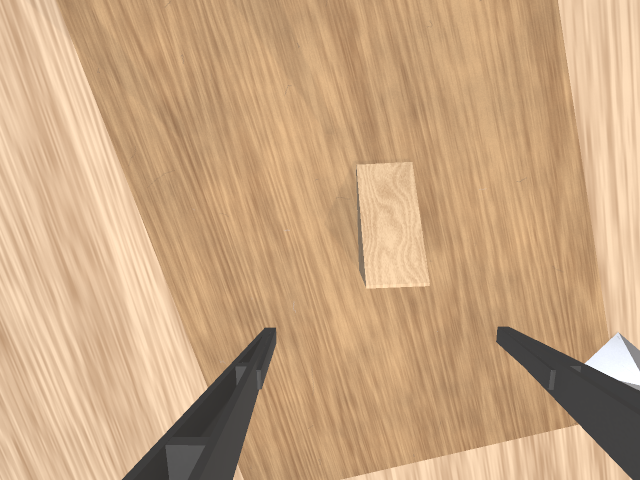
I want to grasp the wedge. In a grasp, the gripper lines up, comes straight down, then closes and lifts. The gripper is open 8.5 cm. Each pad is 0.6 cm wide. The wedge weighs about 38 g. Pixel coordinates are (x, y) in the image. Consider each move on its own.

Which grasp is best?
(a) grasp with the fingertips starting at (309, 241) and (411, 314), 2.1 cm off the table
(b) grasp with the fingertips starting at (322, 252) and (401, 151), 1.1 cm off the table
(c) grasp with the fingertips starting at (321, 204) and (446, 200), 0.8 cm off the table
(c)

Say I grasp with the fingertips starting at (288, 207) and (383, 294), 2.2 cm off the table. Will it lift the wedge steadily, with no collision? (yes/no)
no

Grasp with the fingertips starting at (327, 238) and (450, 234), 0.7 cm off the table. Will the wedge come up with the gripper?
Yes

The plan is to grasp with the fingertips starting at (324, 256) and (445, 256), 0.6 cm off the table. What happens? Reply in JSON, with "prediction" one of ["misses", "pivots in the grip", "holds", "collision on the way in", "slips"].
{"prediction": "holds"}

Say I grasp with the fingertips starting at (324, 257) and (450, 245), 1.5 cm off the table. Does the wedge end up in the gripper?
Yes
